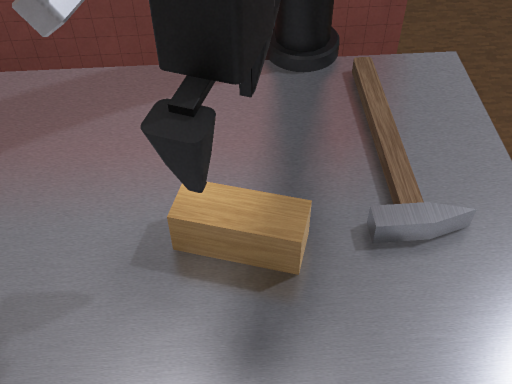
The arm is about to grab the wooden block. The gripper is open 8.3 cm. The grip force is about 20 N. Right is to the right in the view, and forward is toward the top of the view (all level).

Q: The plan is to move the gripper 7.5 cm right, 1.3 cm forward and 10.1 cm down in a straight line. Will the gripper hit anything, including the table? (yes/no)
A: no
